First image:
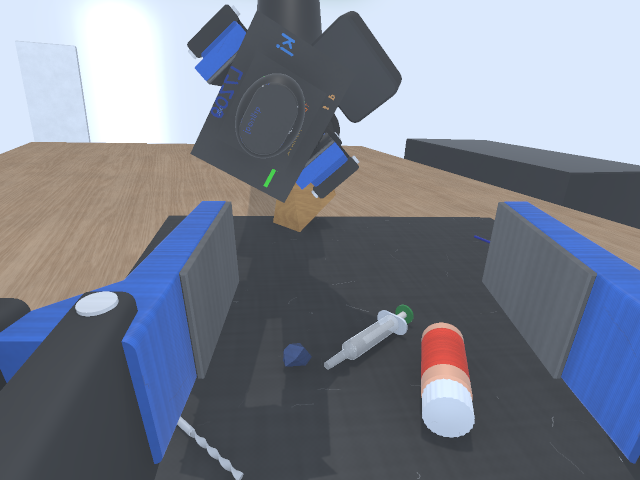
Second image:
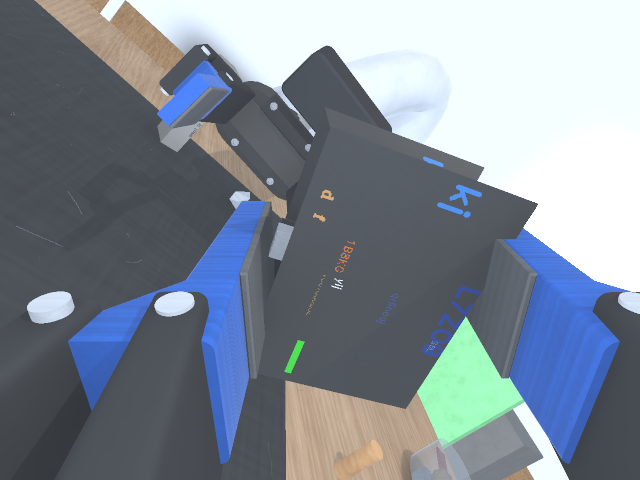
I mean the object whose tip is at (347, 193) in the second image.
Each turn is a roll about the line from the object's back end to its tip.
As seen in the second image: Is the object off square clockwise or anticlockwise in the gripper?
clockwise
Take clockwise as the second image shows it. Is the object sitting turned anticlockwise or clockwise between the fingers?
clockwise
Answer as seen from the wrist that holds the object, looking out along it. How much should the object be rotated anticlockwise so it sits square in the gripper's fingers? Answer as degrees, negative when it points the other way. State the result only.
+20
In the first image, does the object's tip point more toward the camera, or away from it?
toward
